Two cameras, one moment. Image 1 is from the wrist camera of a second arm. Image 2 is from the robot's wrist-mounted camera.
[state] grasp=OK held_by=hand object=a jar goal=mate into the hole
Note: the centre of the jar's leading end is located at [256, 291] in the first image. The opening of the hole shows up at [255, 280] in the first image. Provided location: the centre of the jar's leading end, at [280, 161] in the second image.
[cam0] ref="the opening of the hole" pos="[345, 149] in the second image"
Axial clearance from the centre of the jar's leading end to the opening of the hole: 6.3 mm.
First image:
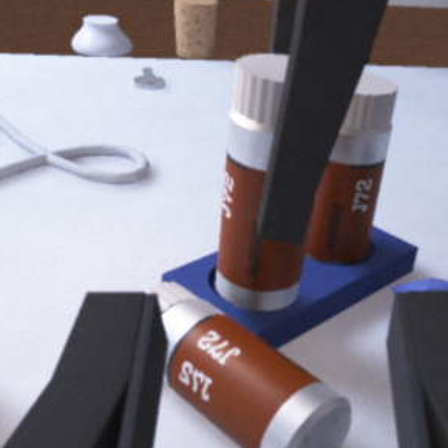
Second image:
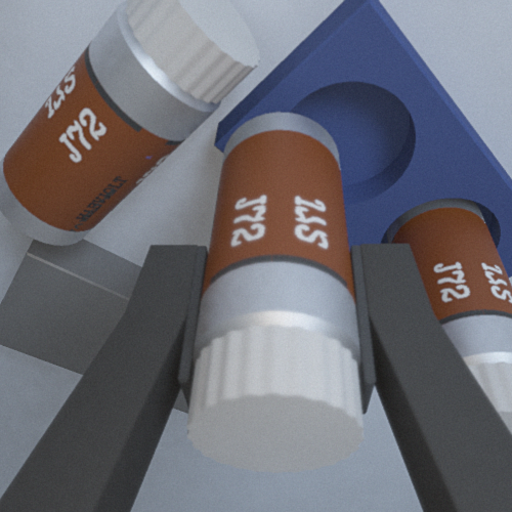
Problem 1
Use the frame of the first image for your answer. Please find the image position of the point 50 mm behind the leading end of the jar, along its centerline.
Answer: [274, 155]

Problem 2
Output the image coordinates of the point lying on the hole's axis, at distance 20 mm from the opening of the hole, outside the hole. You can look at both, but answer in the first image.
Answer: [259, 233]

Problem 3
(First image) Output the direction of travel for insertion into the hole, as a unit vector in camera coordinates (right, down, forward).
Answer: [-0.08, 0.78, 0.63]

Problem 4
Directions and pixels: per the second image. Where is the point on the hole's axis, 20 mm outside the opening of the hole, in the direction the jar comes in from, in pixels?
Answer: [351, 194]

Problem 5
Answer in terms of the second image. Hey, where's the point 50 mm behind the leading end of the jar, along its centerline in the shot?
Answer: [277, 312]

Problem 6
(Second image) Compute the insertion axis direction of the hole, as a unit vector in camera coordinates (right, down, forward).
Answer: [0.03, -0.73, 0.68]

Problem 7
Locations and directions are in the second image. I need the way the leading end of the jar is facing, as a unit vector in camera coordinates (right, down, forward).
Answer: [0.03, -0.75, 0.66]

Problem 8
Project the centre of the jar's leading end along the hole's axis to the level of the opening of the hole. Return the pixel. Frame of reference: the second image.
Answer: [281, 148]

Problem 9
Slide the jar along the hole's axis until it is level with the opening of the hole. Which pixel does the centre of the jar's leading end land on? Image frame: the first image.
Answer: [255, 305]

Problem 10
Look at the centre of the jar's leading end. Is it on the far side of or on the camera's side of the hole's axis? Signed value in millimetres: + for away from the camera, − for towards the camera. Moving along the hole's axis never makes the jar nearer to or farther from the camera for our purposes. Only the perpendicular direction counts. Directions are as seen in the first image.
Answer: -16.9

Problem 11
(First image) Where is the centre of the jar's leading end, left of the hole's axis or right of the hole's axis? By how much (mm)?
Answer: Right, 0.8 mm

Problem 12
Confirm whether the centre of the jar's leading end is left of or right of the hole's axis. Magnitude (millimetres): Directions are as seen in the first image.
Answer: Right, 0.8 mm

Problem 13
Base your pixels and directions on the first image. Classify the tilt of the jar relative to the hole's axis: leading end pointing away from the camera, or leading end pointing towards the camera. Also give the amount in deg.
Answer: 0°

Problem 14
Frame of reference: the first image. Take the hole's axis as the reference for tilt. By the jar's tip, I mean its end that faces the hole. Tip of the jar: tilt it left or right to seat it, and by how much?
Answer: Right by 2°
